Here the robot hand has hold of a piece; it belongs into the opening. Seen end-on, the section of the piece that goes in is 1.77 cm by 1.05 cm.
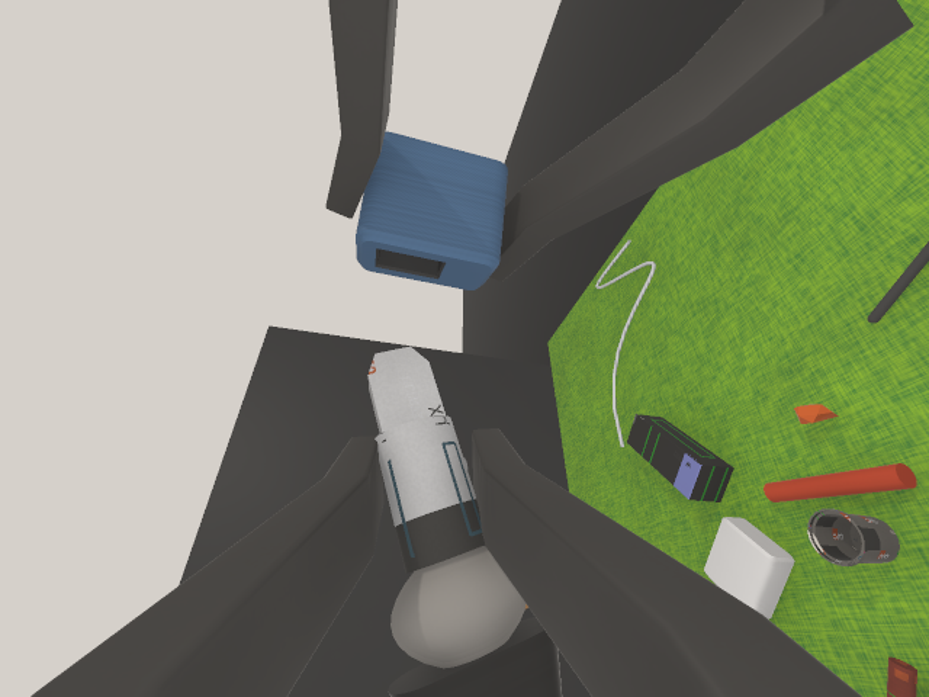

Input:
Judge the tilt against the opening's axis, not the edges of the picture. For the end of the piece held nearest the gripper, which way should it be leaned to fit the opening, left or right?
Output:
left
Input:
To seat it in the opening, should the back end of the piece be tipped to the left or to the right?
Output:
left
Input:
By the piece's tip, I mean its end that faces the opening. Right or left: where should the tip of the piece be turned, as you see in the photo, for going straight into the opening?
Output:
right
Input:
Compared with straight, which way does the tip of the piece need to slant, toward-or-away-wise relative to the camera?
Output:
Toward the camera
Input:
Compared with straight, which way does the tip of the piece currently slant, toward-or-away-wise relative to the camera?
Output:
Away from the camera
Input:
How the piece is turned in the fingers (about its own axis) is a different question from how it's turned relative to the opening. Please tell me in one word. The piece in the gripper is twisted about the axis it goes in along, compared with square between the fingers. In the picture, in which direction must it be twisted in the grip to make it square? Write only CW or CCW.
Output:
CCW
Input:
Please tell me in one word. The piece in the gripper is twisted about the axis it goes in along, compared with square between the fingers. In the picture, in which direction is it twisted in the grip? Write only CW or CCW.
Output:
CW
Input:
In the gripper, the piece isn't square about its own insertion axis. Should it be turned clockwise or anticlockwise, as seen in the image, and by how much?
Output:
anticlockwise, 7°
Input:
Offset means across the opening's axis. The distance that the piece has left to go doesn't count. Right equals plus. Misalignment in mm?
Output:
-1 mm
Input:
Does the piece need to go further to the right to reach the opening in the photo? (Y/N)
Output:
Y
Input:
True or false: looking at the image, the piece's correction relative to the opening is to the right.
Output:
True
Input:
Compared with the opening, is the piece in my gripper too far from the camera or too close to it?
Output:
It's too far from the camera.
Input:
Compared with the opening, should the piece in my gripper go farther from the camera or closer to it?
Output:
It should go closer to the camera.
